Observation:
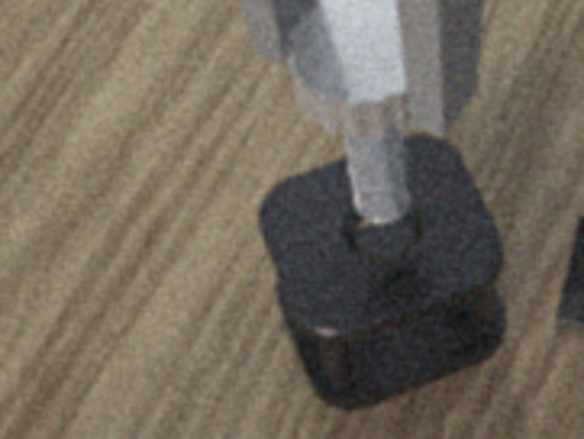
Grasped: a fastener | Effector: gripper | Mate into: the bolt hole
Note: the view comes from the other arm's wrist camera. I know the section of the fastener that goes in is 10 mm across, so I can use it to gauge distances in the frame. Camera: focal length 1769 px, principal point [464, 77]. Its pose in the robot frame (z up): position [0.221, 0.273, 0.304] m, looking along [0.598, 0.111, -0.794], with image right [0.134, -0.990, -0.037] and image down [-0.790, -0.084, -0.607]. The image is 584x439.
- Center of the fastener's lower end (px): [382, 202]
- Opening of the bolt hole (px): [382, 224]
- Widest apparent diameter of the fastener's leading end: 53 px
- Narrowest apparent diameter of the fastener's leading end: 44 px
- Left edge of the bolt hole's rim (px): [352, 229]
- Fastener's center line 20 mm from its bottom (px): [374, 137]
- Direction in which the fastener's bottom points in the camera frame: [0.04, 0.61, 0.79]
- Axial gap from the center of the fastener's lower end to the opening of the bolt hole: 7.7 mm
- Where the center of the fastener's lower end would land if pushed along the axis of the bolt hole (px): [386, 225]
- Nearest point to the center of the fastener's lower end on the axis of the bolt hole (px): [379, 201]
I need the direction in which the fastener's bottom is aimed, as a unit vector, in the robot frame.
[0.00, 0.00, -1.00]
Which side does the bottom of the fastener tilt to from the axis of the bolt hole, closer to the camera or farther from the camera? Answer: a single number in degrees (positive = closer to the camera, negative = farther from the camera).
0
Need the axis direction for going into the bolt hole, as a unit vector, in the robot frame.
[0.00, 0.00, -1.00]
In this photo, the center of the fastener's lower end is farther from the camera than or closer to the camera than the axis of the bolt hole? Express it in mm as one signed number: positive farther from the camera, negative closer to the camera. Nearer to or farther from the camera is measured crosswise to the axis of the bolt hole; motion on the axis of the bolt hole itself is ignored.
-0.2
